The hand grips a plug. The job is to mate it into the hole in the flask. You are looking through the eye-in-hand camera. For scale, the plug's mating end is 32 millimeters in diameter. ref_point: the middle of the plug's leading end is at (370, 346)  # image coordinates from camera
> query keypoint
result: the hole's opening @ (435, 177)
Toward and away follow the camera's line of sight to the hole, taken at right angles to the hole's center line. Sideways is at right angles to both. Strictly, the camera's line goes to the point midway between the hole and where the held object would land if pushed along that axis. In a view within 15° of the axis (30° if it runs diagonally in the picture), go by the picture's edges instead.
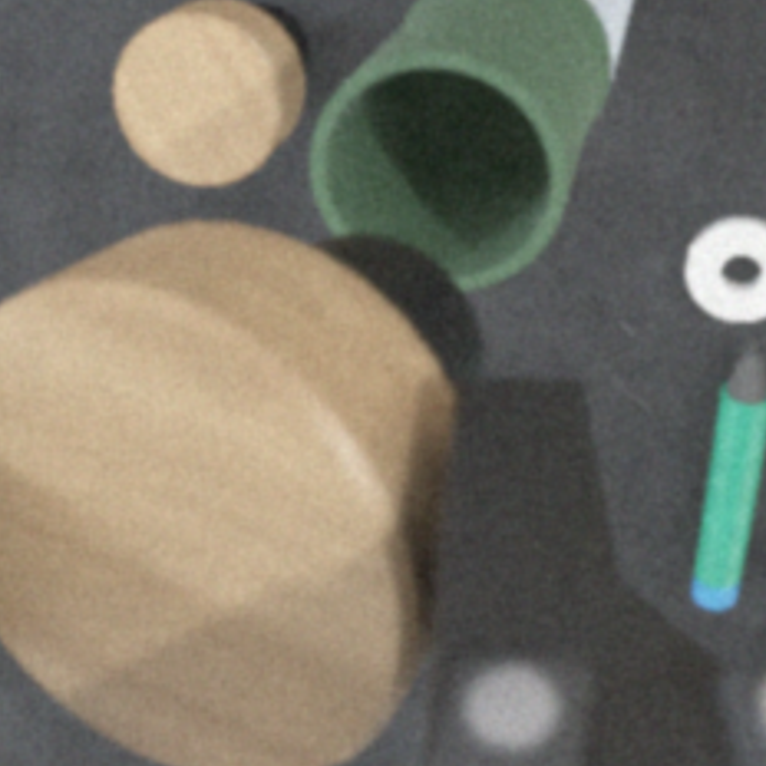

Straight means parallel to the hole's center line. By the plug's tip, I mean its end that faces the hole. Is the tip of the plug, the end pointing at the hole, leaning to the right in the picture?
Yes
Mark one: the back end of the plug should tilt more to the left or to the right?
right
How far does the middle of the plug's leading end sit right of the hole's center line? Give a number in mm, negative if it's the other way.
3.0
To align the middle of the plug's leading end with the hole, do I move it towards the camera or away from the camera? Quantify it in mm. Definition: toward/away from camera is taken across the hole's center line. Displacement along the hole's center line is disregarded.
towards, 4.1 mm
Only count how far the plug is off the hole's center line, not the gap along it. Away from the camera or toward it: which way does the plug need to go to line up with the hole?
toward
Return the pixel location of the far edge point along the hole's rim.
(388, 264)
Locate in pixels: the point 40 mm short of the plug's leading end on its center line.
(183, 523)
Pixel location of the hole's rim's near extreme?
(488, 82)
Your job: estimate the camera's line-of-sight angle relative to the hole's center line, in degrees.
25.6°
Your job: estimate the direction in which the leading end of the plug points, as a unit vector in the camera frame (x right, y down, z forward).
[0.23, -0.51, 0.83]
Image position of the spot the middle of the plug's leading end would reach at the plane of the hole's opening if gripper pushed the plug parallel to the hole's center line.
(441, 209)
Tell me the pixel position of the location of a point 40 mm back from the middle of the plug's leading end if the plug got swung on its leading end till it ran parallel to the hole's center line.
(251, 601)
